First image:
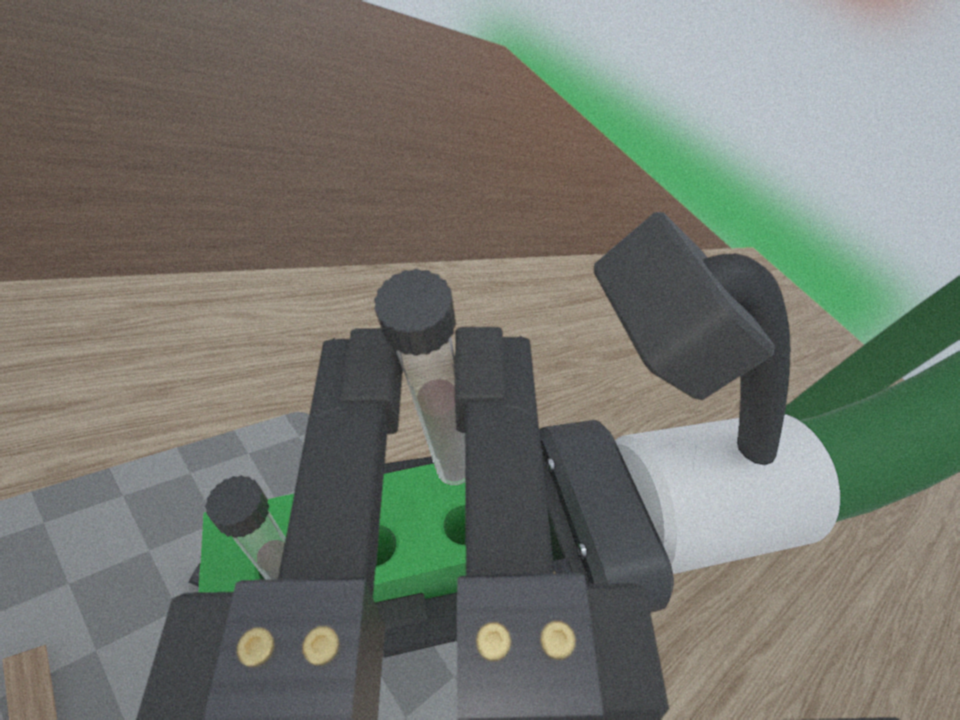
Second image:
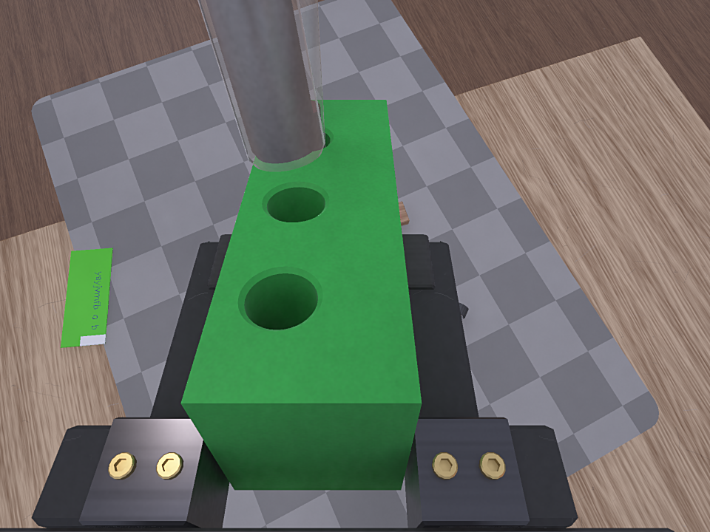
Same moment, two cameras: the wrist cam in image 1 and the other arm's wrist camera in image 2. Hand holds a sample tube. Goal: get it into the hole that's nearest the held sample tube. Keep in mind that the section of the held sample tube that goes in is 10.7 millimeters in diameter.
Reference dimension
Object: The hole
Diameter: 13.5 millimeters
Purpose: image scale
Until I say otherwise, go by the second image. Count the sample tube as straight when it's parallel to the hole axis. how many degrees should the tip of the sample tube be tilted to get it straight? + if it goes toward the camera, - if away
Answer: -7°
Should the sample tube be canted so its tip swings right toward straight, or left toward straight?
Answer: Left
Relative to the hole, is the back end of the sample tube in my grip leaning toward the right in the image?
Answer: No
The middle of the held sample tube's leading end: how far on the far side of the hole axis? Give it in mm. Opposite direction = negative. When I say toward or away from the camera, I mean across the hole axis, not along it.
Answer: +0.3
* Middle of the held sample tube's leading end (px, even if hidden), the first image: [455, 468]
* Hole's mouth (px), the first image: [464, 523]
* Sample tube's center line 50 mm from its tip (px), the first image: [434, 384]
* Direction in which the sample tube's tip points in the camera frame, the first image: [0.05, 0.52, 0.85]
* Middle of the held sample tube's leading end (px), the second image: [287, 154]
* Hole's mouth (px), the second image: [280, 296]
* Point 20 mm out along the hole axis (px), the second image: [264, 210]
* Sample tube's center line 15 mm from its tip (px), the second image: [257, 34]
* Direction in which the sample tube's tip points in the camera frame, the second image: [0.13, 0.76, 0.64]
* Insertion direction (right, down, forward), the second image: [0.00, 0.70, 0.72]
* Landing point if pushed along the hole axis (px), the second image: [305, 291]
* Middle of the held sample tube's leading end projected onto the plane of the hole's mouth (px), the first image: [457, 511]
